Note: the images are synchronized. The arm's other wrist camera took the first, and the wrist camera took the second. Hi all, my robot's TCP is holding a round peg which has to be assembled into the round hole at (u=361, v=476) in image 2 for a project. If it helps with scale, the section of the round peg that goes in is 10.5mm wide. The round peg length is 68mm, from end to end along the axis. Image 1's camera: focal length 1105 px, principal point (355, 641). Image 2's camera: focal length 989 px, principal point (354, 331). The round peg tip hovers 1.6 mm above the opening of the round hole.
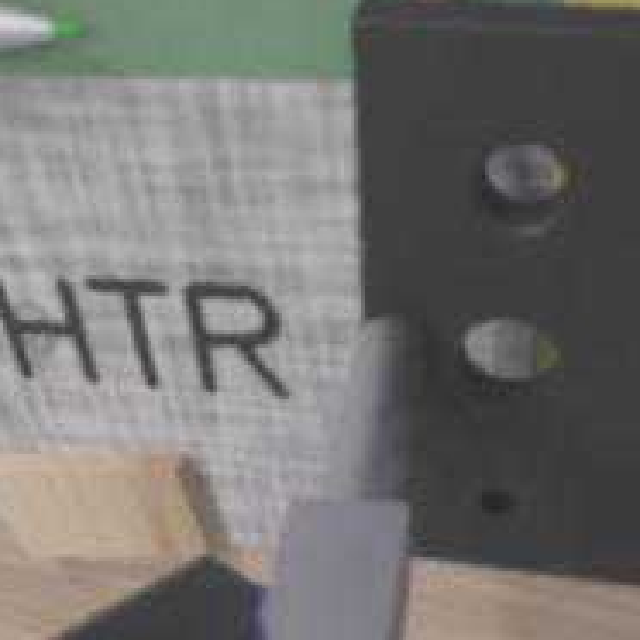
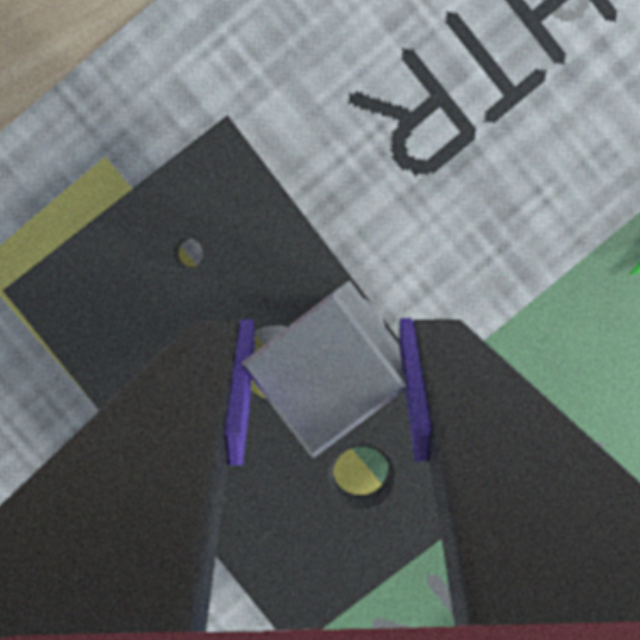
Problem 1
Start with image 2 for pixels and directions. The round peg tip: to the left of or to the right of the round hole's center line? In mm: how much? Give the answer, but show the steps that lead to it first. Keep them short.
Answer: Tip at (356, 325), round hole at (361, 476)
Gap along the axis ≈ 1.6 mm
Pushed straight in, it lands at (356, 324)
Its miss has a component of 5.6 px to the left
Scale that way ≈ 5.23 px/mm
Offset = 5.6 / 5.23 = 1.1 mm
=> Left, 1.1 mm
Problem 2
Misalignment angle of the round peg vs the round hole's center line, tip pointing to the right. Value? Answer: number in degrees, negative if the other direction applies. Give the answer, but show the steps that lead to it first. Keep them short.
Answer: Tip at (356, 325)
50 mm back along its center line: (334, 358)
If it were straight, that would be at (367, 356)
The difference has a component of 32.6 px to the left
At about 7.25 px/mm, that's 32.6 / 7.25 = 4.5 mm
Its rear end leans asin(4.5 / 50) = 5° that way, so its tip points to the right
=> 5
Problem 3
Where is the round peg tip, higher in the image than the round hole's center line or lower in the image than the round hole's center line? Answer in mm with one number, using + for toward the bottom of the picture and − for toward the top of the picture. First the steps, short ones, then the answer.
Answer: Tip at (356, 325), round hole at (361, 476)
Gap along the axis ≈ 1.6 mm
Pushed straight in, it lands at (356, 324)
Its miss has a component of 152.0 px toward the top of the picture
Scale that way ≈ 5.19 px/mm
Offset = 152.0 / 5.19 = 29.3 mm
=> -29.3
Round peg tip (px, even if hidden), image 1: (391, 344)
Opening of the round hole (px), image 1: (520, 190)
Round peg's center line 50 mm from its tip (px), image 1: (340, 604)
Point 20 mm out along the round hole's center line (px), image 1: (499, 272)
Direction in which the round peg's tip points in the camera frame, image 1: [0.14, -0.78, 0.61]
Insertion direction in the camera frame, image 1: [0.22, -0.74, 0.63]
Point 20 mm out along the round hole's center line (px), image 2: (365, 504)
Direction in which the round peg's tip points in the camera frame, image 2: [0.06, -0.10, 0.99]
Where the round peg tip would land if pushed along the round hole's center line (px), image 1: (393, 338)
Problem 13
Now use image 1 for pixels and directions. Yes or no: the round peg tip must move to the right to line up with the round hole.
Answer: Yes
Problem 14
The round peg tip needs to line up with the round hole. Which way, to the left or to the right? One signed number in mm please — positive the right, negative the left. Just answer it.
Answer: 10.8
